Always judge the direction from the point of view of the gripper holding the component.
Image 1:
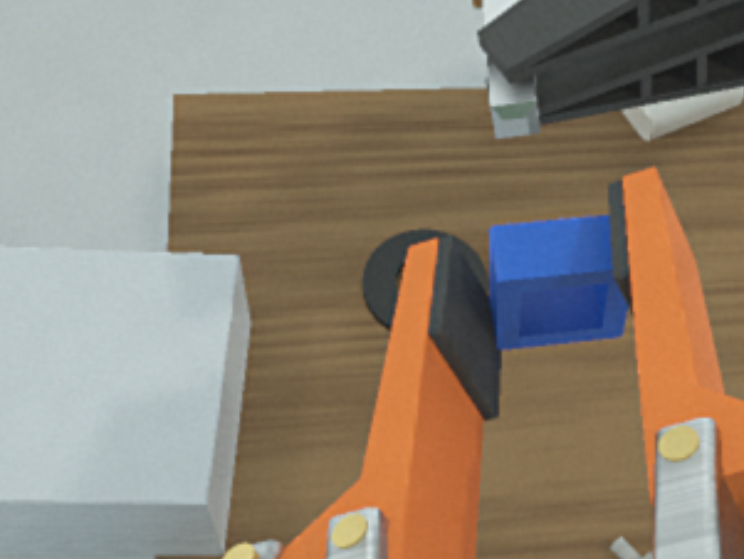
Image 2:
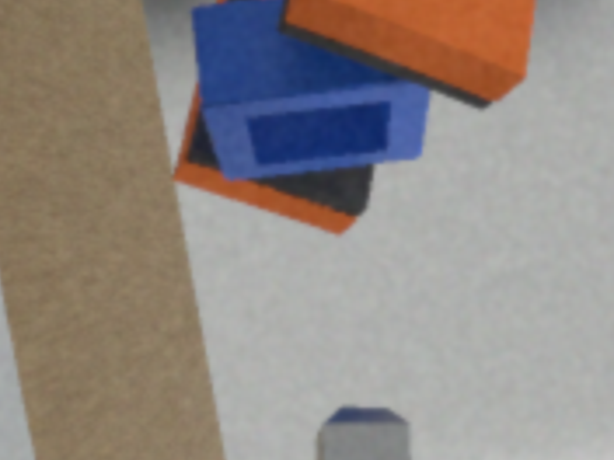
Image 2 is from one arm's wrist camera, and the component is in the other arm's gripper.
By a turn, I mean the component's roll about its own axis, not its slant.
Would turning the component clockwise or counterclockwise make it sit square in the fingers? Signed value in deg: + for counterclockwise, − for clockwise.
24

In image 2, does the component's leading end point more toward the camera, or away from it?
Toward

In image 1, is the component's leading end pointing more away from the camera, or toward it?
Away
